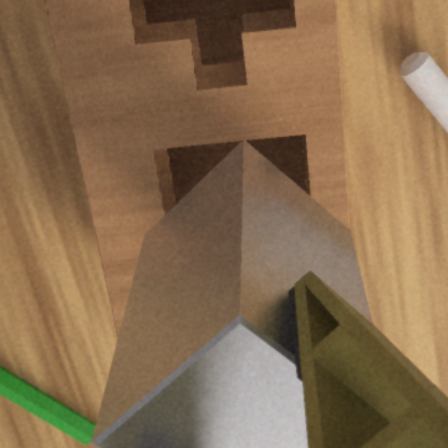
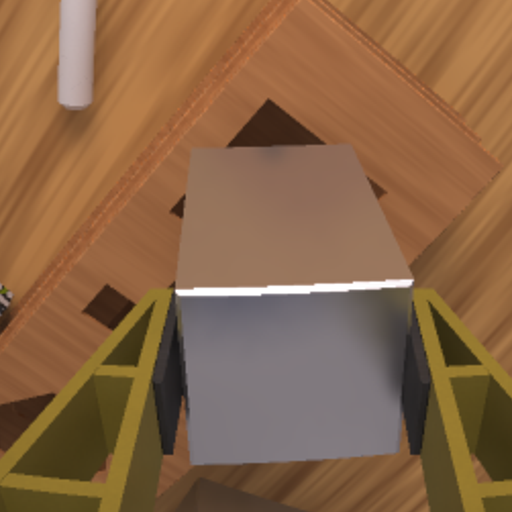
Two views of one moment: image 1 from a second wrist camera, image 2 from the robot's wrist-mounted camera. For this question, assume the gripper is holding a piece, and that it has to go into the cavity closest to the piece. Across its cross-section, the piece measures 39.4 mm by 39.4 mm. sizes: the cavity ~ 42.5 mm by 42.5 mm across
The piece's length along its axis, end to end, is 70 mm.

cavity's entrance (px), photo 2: [278, 203]
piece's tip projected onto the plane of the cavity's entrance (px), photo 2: [271, 197]
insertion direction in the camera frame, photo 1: [-0.01, -0.37, 0.93]
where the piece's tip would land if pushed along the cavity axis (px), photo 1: [246, 208]
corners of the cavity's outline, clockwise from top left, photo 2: [268, 98], [388, 192], [287, 296], [168, 212]
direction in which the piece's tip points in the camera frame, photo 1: [0.00, -0.40, 0.92]
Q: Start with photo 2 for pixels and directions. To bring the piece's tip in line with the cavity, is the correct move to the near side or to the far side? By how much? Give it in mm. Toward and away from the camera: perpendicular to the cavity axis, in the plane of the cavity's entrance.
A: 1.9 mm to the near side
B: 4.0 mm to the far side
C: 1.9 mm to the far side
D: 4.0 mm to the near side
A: C
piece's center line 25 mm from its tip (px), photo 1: [246, 287]
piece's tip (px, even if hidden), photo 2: [272, 217]
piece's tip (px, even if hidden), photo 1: [247, 231]
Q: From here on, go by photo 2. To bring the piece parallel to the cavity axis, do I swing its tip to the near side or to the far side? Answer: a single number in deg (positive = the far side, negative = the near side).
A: -1
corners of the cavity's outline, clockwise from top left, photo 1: [152, 149], [305, 134], [316, 265], [175, 278]
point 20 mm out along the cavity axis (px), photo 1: [237, 246]
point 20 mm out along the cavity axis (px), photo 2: [281, 237]
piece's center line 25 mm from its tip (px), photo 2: [278, 263]
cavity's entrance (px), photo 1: [237, 209]
